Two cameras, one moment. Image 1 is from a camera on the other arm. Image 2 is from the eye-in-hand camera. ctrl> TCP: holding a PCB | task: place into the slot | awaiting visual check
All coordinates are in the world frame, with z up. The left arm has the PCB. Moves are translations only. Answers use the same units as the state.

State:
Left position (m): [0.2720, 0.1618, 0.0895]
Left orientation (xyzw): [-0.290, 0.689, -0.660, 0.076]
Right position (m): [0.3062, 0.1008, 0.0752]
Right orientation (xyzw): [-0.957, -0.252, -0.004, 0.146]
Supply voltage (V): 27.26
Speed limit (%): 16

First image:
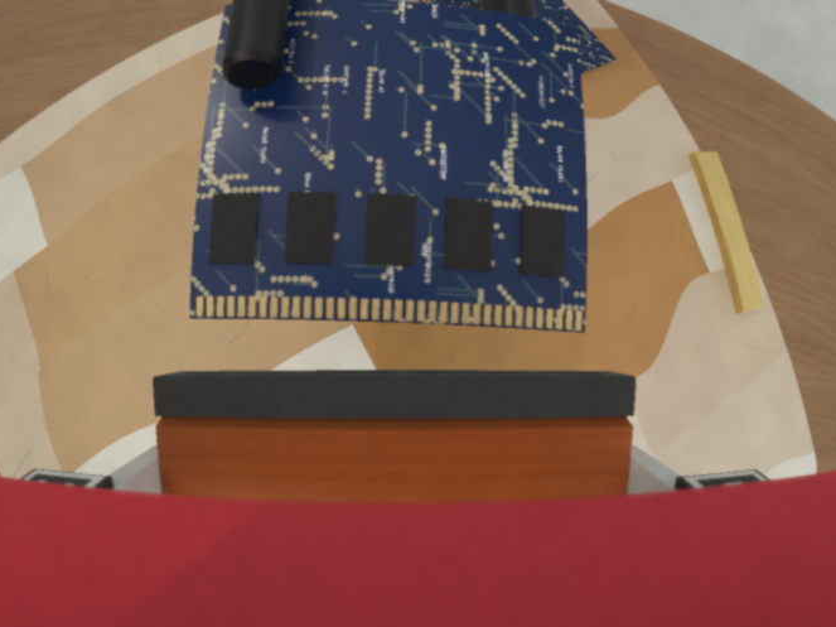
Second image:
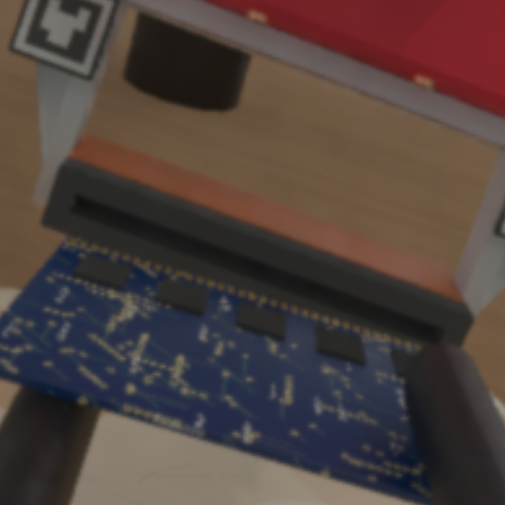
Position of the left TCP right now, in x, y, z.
[0.2720, 0.1618, 0.0895]
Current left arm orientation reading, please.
[-0.290, 0.689, -0.660, 0.076]
